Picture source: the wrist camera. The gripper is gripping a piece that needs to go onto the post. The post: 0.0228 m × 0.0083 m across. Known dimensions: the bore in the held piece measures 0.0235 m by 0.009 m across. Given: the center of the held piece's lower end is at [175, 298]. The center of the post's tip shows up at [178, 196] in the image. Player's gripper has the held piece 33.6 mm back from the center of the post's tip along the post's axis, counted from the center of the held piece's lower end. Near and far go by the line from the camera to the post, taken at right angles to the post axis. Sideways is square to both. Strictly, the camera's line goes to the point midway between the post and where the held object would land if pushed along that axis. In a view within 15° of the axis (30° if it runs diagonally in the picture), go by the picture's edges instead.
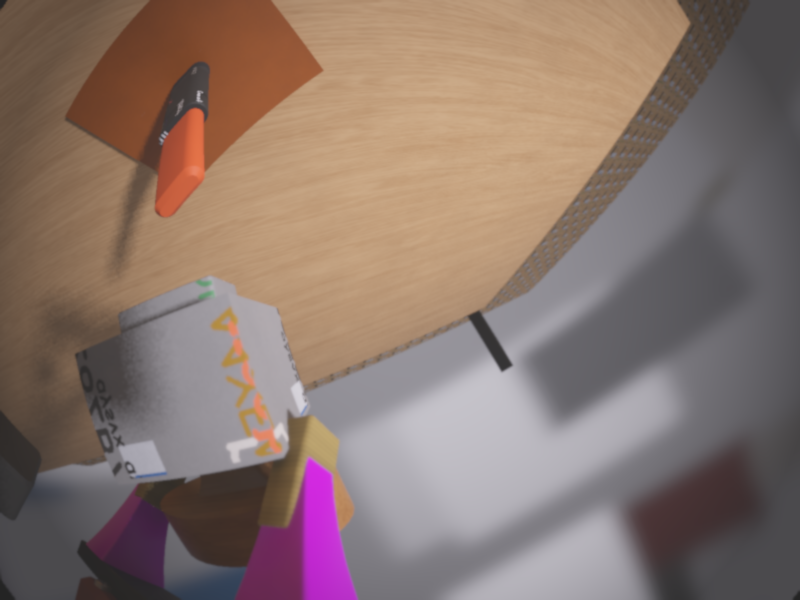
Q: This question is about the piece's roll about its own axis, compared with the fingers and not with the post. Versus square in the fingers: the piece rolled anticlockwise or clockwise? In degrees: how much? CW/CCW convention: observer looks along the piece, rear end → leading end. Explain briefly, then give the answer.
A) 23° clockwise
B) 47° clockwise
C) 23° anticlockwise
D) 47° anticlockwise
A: Across its leading end, its midline runs from [134, 315] to [224, 280]
Square in the fingers, that would run from [149, 315] to [209, 277]
So it's rolled about 23° clockwise
Answer: A

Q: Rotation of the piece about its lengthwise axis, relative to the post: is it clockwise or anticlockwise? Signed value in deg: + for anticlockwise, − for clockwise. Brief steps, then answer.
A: Across its leading end, its midline runs from [134, 315] to [224, 280]
Matched to the post, that would run from [149, 315] to [209, 277]
So it's rolled about 23° clockwise
Answer: -23

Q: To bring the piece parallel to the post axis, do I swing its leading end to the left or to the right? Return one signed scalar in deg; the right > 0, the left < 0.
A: +5

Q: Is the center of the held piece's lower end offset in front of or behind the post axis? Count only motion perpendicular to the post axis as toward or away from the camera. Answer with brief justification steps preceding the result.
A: Leading end at [175, 298], post at [178, 196]
Gap along the axis ≈ 33.6 mm
Pushed straight on, it lands at [171, 212]
Its miss has a component of 15.2 px away from the viewer
Scale that way ≈ 2.43 px/mm
Offset = 15.2 / 2.43 = 6.3 mm
Answer: behind

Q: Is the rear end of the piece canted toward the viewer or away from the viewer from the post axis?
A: away

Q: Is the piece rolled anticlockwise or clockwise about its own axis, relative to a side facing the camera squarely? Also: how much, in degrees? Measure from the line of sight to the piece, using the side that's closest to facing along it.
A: anticlockwise, 31°

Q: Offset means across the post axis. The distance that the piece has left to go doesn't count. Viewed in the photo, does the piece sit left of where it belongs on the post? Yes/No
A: Yes
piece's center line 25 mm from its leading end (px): [200, 393]
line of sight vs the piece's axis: 76°
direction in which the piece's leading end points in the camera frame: [-0.31, -0.95, 0.06]
